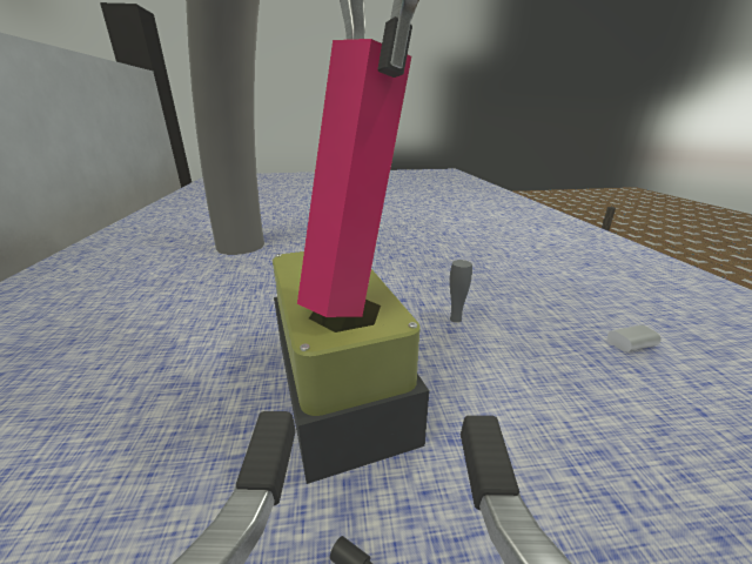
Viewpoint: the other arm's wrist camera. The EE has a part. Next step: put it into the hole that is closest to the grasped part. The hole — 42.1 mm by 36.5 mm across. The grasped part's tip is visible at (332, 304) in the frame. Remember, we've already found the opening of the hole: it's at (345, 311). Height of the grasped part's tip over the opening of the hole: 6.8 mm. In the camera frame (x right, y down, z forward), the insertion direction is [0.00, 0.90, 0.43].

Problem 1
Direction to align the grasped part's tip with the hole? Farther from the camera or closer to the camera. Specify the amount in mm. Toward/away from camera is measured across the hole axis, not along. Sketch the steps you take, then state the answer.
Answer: Bottom at (332, 304), hole at (345, 311)
Gap along the axis ≈ 6.8 mm
Pushed straight in, it lands at (333, 314)
Its miss has a component of 2.1 px closer to the camera
Scale that way ≈ 0.92 px/mm
Offset = 2.1 / 0.92 = 2.3 mm
Answer: farther, 2.3 mm
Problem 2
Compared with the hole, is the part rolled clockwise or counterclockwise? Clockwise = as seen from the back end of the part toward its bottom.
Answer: counterclockwise
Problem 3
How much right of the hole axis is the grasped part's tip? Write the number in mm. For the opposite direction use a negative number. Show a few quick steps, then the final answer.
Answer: Bottom at (332, 304), hole at (345, 311)
Gap along the axis ≈ 6.8 mm
Pushed straight in, it lands at (333, 314)
Its miss has a component of 12.7 px left
Scale that way ≈ 1.81 px/mm
Offset = 12.7 / 1.81 = 7.0 mm
Answer: -7.0
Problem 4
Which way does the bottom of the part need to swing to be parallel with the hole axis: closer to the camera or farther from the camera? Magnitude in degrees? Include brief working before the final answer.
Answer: If it were straight, the part would be seen about 61° from end-on
It's seen about 70° from end-on
Its back end leans 70 - 61 = 9° farther from the camera, so its bottom points closer to the camera
Answer: farther, 9°
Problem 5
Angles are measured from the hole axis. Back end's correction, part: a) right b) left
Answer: b
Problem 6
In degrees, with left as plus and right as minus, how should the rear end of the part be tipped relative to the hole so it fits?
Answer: +12°
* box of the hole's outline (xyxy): [310, 295, 380, 331]
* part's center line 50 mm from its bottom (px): (347, 212)
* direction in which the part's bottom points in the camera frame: [-0.19, 0.95, 0.27]
